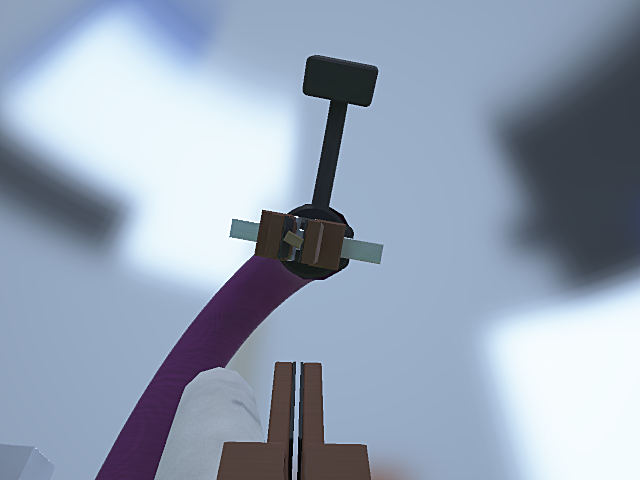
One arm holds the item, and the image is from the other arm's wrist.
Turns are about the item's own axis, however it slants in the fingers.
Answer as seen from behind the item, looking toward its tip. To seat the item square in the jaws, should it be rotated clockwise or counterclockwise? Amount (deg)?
Clockwise, 20 degrees
